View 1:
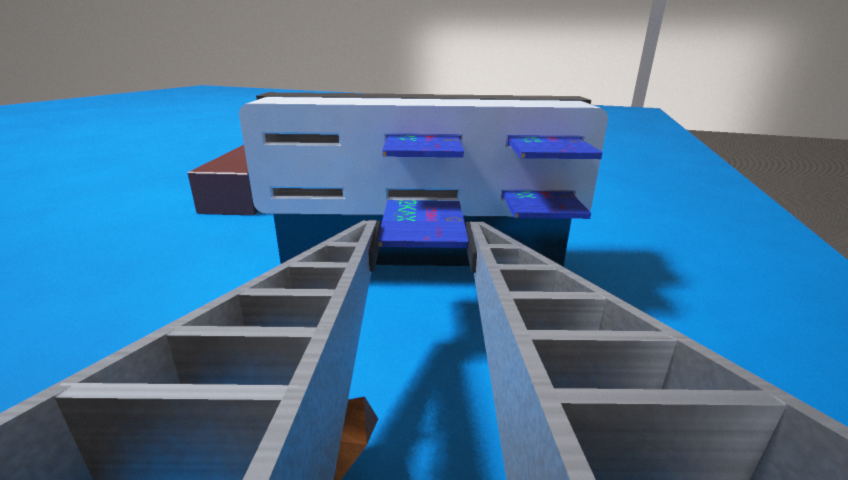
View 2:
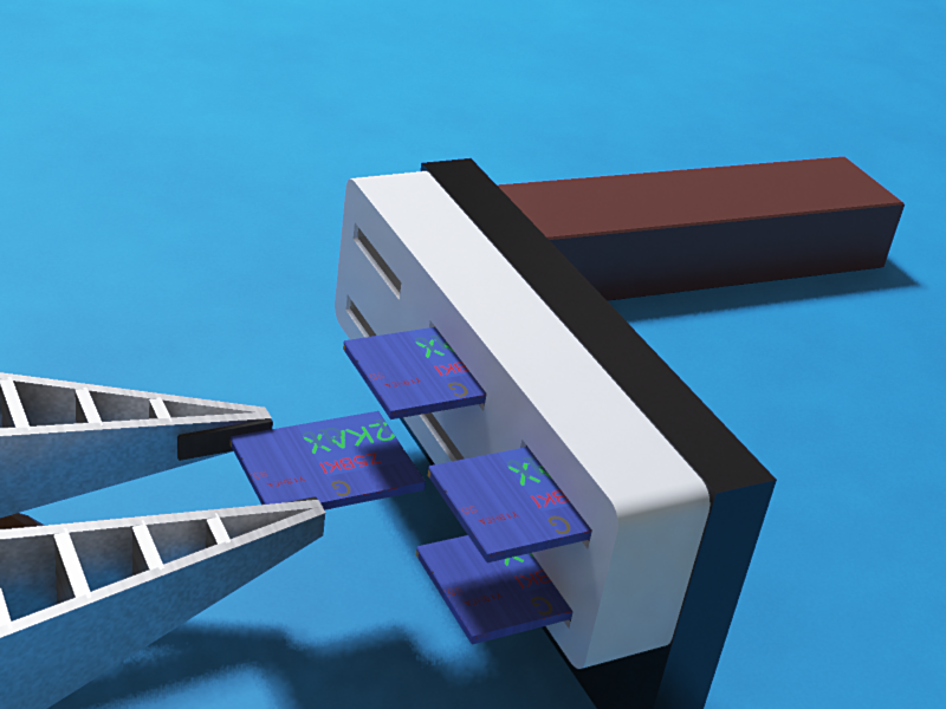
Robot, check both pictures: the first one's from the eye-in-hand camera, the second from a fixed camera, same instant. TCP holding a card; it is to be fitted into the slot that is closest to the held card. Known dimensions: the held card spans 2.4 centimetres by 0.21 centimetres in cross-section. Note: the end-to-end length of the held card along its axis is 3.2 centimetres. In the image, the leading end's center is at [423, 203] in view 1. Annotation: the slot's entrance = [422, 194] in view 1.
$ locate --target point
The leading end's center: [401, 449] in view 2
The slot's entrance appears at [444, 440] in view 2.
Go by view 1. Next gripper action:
It's lined up and straight, so guide it straight in.
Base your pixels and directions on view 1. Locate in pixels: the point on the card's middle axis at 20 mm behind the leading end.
[423, 226]
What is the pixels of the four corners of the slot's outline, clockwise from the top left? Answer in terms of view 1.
[387, 189], [457, 190], [457, 198], [387, 197]
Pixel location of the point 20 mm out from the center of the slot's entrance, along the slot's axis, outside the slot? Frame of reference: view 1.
[422, 214]
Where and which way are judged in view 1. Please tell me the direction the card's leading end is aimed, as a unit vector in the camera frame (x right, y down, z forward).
[0.00, -0.42, 0.91]
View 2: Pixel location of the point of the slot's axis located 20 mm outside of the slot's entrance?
[353, 457]
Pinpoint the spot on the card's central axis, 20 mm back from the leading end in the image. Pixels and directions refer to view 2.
[308, 466]
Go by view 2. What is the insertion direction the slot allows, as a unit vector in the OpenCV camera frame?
[0.89, -0.14, 0.43]
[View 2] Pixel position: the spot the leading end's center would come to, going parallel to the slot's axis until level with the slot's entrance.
[444, 441]
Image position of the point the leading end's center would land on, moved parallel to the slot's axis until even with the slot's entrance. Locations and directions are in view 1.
[423, 194]
